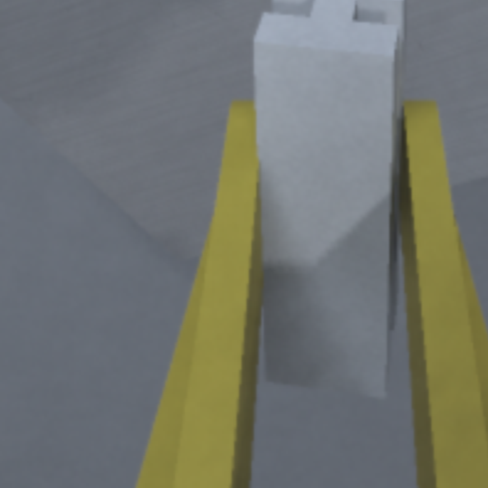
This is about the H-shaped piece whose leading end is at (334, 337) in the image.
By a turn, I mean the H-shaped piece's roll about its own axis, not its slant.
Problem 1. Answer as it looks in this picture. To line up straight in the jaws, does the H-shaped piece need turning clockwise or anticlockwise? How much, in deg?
anticlockwise, 9.0 deg

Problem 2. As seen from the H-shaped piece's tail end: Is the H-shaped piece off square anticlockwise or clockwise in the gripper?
clockwise
